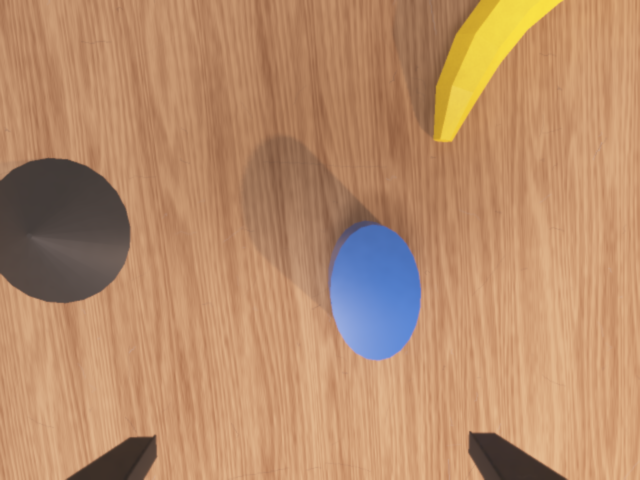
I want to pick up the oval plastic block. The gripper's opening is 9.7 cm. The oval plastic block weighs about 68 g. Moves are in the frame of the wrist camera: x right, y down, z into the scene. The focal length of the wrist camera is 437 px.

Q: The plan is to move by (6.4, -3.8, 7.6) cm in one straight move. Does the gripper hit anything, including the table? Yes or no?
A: No
